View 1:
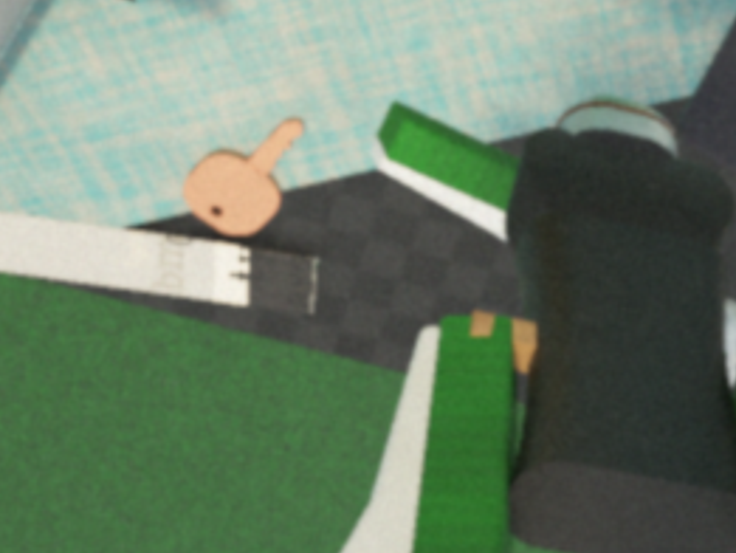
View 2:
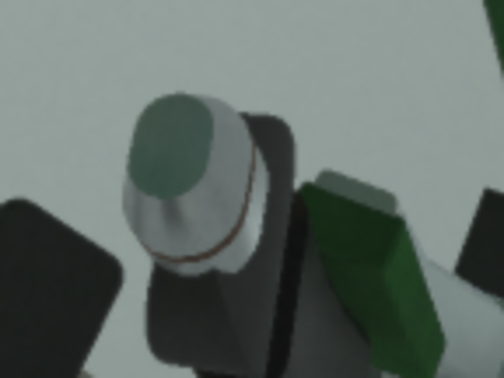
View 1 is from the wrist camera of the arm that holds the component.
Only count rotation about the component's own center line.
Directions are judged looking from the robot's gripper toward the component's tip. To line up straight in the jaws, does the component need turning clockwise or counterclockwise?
counterclockwise
